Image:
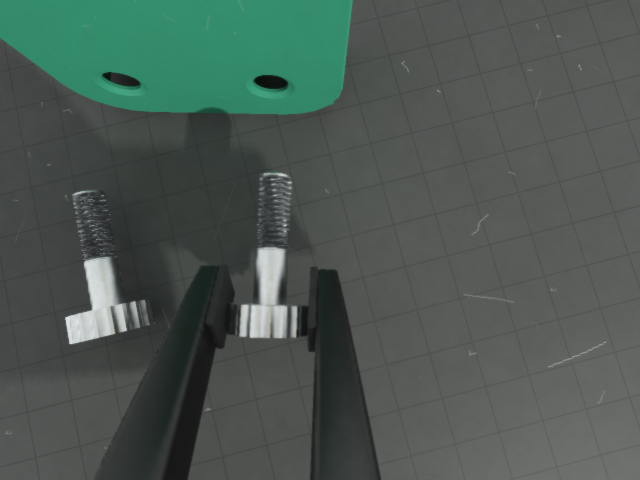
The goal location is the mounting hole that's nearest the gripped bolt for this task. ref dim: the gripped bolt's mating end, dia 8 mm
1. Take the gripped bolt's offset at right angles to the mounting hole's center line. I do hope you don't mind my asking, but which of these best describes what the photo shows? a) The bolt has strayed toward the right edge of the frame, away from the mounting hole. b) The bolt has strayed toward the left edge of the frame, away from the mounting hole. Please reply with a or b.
a

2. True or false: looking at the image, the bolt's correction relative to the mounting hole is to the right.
False

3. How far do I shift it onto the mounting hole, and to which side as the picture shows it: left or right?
2.1 mm to the left

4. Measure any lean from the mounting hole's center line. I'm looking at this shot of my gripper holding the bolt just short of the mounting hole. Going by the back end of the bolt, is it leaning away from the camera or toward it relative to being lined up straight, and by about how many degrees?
Toward the camera, 3°
